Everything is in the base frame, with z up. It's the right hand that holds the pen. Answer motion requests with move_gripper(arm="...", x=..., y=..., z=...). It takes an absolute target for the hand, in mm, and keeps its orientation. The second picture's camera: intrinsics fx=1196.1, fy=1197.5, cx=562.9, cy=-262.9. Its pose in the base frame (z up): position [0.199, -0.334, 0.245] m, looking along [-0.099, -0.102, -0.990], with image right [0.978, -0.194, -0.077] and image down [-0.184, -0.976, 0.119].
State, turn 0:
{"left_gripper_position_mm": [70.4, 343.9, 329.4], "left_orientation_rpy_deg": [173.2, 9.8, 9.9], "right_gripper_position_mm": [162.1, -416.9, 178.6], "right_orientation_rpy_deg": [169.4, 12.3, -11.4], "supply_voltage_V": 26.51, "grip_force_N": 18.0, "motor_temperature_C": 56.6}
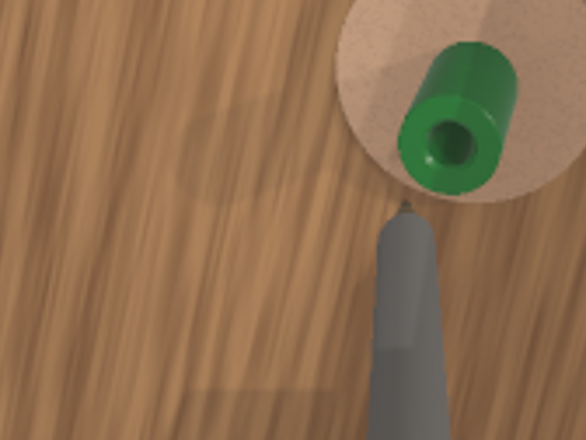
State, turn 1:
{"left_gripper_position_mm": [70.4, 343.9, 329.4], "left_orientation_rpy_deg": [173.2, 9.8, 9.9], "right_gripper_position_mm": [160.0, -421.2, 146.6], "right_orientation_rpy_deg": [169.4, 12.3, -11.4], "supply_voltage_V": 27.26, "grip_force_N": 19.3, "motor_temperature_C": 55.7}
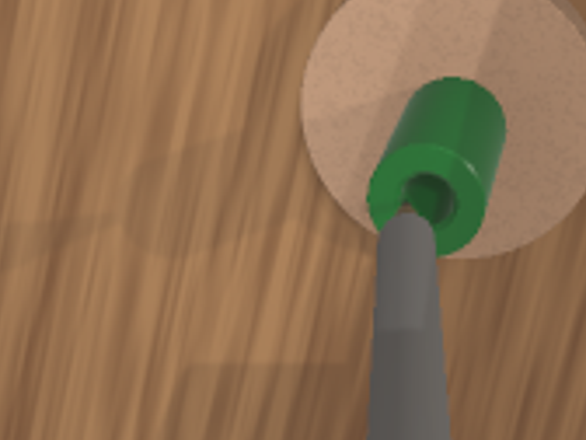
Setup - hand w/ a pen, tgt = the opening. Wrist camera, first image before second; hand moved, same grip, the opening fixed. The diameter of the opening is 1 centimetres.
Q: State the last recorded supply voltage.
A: 27.26 V
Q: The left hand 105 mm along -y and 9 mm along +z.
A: move_gripper(arm="left", x=70.4, y=238.9, z=338.4)
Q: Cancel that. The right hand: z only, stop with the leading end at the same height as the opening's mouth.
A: move_gripper(arm="right", x=160.0, y=-421.2, z=146.3)
